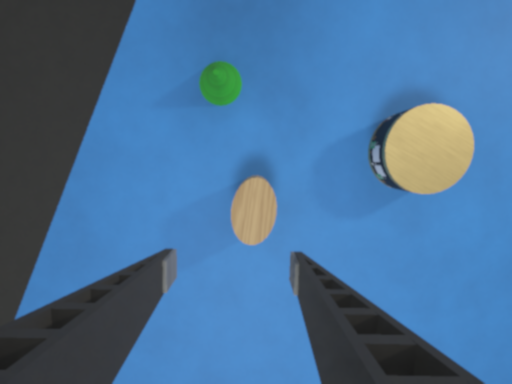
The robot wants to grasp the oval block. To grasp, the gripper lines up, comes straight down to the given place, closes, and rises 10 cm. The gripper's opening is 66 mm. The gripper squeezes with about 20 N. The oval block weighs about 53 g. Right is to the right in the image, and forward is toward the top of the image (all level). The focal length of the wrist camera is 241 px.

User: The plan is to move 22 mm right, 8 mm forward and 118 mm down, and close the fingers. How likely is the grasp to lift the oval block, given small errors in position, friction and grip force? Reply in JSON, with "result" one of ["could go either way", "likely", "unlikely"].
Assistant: {"result": "could go either way"}

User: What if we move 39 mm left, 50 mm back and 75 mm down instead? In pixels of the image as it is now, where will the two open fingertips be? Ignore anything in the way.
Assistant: (162, 281) and (233, 282)

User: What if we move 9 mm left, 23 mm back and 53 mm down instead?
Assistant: (187, 262) and (268, 264)

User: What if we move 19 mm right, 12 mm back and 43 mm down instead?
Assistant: (219, 254) and (305, 256)

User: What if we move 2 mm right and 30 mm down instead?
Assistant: (193, 245) and (286, 247)

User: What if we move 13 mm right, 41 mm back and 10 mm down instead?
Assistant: (204, 316) and (306, 318)

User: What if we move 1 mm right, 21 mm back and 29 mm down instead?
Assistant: (192, 274) and (284, 276)

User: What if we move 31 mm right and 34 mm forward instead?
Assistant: (229, 204) and (344, 207)
